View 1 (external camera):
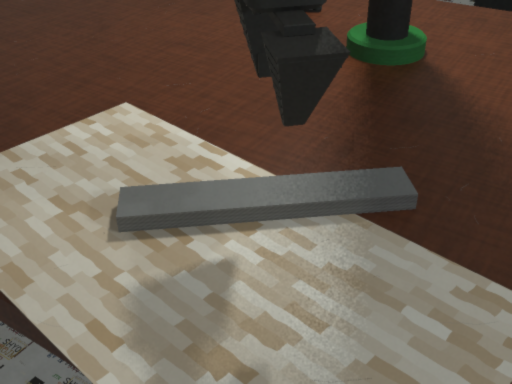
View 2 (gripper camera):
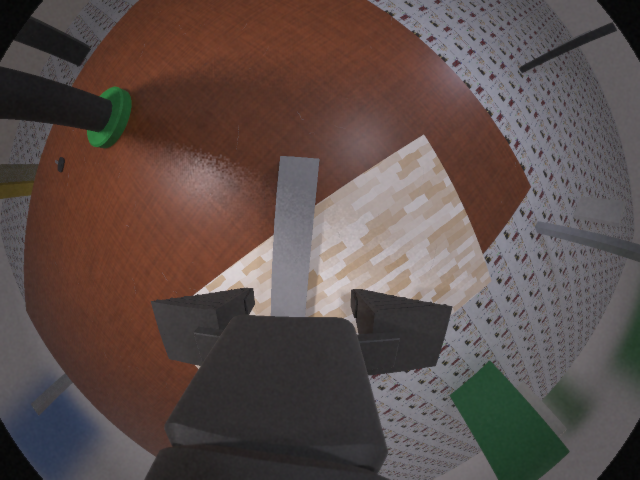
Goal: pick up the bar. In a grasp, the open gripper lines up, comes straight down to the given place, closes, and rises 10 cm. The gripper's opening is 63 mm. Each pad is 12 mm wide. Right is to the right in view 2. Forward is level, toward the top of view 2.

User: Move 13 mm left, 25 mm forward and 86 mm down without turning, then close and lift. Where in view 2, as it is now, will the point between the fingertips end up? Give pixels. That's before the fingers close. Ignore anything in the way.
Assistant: (294, 236)

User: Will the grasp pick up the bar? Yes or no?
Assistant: Yes
